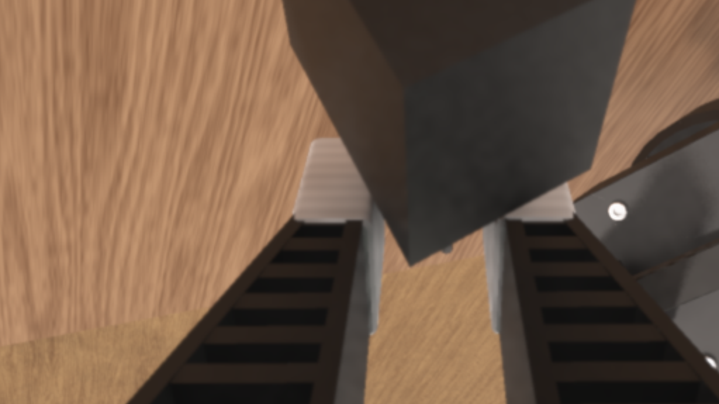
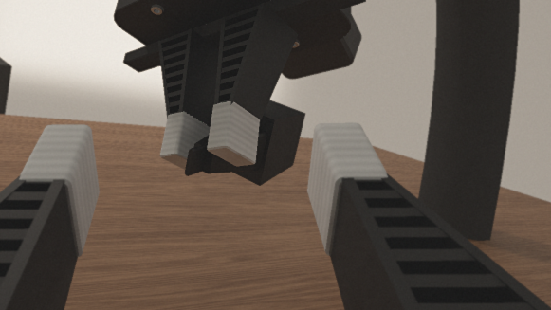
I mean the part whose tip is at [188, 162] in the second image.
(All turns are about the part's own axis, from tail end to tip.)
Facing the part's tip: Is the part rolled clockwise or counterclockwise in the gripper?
Clockwise
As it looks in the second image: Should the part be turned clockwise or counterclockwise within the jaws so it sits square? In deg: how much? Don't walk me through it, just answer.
Counterclockwise, 28.6°
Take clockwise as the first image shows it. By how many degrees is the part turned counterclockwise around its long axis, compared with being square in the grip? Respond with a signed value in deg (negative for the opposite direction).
28.6
